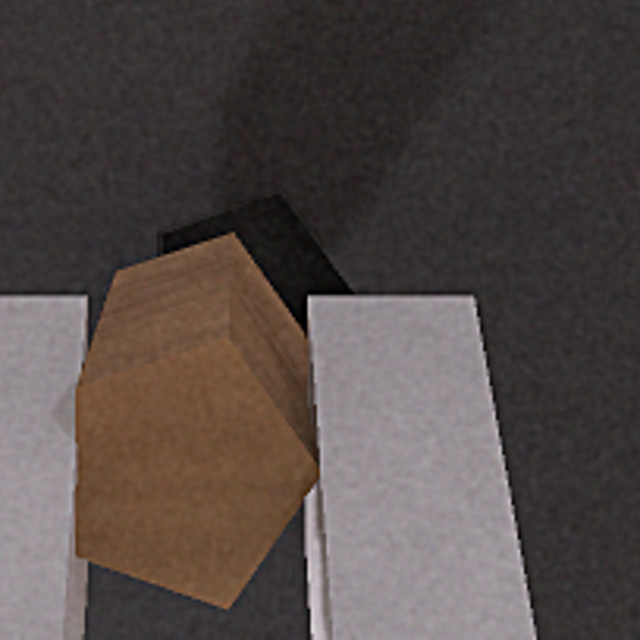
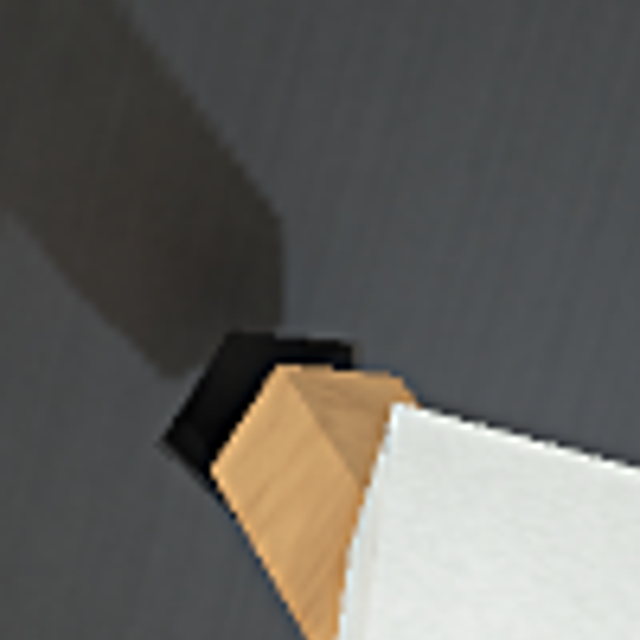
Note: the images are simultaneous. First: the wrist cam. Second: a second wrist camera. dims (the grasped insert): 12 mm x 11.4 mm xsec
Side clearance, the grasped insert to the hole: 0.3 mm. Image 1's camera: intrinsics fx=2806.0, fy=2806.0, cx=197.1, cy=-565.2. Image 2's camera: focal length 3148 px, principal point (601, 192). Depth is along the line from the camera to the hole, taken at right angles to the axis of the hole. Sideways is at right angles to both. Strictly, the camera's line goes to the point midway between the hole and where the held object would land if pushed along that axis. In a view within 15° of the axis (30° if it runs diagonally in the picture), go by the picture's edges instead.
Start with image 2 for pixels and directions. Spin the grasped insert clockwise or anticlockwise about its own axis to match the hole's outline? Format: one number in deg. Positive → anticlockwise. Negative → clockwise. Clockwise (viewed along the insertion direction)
1
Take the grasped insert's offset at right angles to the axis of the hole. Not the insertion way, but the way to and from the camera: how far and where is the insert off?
2.9 mm too close to the camera
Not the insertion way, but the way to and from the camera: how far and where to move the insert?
2.9 mm farther from the camera
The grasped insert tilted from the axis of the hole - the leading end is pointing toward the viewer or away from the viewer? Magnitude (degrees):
Away, 1°
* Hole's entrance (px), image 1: (249, 297)
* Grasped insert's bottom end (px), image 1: (201, 335)
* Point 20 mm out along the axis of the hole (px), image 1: (253, 349)
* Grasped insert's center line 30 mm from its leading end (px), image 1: (190, 432)
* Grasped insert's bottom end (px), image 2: (316, 449)
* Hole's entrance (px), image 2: (272, 421)
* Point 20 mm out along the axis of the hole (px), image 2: (375, 592)
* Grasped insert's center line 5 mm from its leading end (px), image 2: (342, 490)
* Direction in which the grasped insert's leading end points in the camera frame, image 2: [-0.38, -0.40, 0.84]
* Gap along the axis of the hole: 9.1 mm
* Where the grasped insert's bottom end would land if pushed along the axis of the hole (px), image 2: (271, 376)
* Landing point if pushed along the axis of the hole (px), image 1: (201, 312)
